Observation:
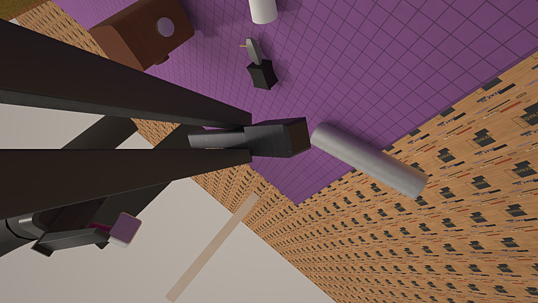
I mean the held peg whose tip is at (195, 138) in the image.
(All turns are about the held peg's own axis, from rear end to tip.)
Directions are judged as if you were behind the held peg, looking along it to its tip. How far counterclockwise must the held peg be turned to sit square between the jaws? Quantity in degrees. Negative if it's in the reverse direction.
-16.3

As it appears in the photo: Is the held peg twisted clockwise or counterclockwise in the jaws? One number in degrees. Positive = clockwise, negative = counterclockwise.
-16.3
